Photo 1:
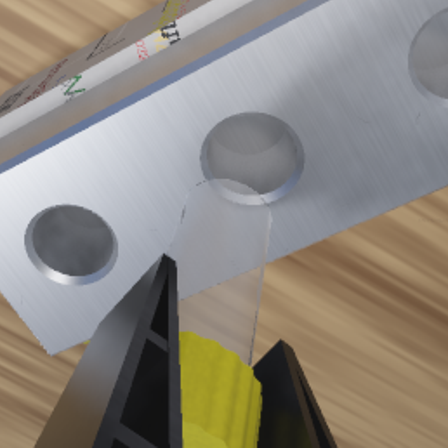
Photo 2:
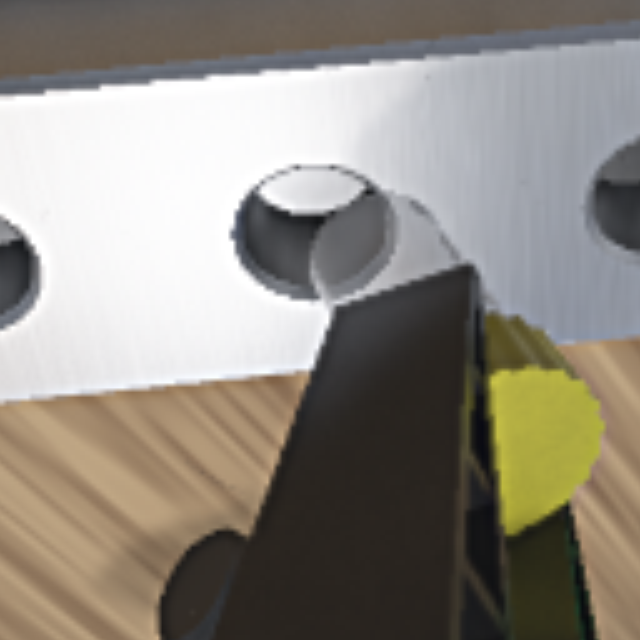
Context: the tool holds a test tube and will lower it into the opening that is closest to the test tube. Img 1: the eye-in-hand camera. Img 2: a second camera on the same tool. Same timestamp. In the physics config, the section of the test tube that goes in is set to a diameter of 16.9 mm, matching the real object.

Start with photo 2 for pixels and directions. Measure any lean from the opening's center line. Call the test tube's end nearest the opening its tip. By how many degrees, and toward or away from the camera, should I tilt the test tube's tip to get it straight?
5 degrees, toward the camera.
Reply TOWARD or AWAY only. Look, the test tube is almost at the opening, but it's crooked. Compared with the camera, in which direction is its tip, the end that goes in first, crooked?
AWAY
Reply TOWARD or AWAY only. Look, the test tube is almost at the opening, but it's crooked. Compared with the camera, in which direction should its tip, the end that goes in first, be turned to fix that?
TOWARD
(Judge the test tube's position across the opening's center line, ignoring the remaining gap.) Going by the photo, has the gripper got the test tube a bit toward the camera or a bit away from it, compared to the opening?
A bit toward the camera, 2.9 mm.
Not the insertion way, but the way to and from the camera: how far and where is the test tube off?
2.9 mm too close to the camera
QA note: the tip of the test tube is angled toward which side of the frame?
Left
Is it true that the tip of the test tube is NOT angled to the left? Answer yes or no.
no
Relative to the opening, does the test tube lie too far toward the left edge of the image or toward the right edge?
It lies too far toward the right edge.
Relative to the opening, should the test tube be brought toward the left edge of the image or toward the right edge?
It should be brought toward the left edge.
